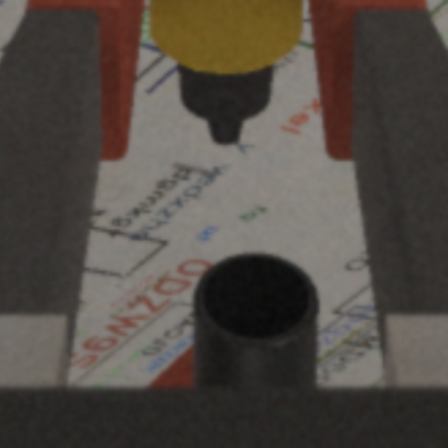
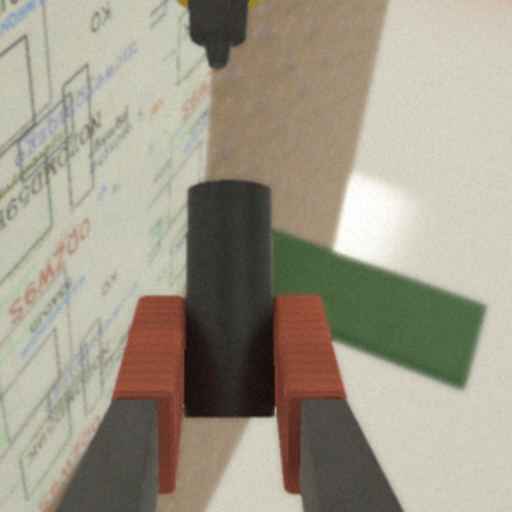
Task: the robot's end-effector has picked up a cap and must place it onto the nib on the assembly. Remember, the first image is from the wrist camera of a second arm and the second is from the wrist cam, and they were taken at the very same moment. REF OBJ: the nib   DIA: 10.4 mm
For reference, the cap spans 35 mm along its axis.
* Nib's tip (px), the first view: (225, 135)
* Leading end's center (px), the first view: (256, 296)
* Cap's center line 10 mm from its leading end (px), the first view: (255, 370)
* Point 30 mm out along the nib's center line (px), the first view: (224, 366)
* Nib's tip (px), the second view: (217, 66)
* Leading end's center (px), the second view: (229, 189)
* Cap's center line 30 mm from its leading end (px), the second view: (229, 382)
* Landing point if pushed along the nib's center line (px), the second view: (229, 72)
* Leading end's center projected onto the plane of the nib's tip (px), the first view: (258, 138)

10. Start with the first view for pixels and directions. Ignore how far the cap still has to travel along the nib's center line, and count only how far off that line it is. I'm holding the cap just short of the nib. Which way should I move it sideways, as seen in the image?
Left.

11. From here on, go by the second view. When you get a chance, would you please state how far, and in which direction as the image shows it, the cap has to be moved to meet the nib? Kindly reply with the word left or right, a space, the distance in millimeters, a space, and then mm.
left 1.9 mm

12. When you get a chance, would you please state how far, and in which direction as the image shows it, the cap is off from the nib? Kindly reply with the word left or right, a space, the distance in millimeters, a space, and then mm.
right 1.9 mm
